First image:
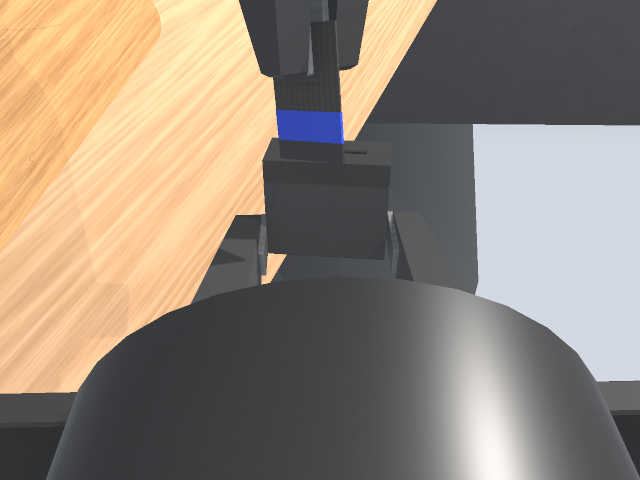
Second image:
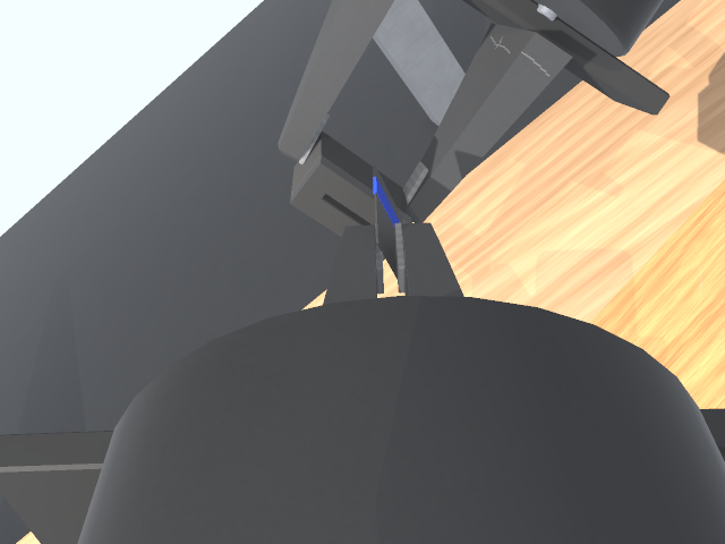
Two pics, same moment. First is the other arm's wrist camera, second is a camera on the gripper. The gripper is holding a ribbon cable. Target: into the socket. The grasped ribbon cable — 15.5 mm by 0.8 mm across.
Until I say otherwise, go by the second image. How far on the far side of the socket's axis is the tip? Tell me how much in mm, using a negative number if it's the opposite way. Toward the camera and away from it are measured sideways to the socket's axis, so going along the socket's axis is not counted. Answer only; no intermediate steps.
-5.2
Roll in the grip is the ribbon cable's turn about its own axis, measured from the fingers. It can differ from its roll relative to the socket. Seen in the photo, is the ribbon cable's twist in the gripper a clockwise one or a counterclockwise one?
It's a counterclockwise twist.
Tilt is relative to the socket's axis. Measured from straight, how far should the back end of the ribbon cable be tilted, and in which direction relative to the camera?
11°, toward the camera
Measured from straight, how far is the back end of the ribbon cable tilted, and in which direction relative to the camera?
11°, away from the camera
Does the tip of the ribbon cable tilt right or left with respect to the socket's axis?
right
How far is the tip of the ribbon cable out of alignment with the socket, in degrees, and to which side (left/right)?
4 degrees, right
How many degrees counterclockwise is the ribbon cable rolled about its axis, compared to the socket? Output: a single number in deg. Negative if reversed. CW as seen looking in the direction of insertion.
-28
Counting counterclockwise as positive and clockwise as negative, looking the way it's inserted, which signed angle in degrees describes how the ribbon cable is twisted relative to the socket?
-28°
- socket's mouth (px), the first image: (328, 150)
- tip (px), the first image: (311, 160)
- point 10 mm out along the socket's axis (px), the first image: (328, 106)
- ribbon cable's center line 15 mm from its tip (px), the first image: (305, 84)
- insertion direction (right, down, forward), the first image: [0.00, 0.84, 0.54]
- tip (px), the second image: (387, 193)
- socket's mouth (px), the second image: (352, 215)
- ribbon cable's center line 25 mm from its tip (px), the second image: (392, 265)
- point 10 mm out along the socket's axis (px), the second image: (354, 234)
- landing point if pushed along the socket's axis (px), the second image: (386, 189)
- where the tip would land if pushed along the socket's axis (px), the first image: (311, 170)
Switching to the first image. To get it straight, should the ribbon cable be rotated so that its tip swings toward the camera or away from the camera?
Away from the camera
